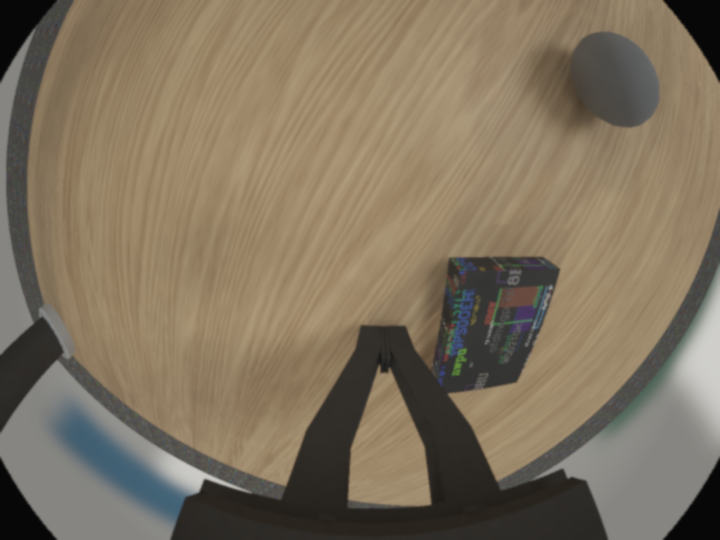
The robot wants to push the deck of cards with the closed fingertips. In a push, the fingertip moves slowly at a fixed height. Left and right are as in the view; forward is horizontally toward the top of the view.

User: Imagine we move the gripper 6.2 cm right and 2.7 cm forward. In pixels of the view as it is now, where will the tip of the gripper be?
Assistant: (502, 288)

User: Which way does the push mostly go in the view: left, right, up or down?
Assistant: right

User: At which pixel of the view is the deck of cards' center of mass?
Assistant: (491, 331)

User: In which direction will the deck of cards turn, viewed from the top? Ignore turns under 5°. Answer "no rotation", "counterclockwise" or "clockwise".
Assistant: clockwise

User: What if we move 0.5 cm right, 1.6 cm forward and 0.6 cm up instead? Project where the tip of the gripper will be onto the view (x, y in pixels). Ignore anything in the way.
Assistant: (394, 315)

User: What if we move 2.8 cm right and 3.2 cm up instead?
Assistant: (449, 376)

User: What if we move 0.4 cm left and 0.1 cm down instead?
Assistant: (375, 331)
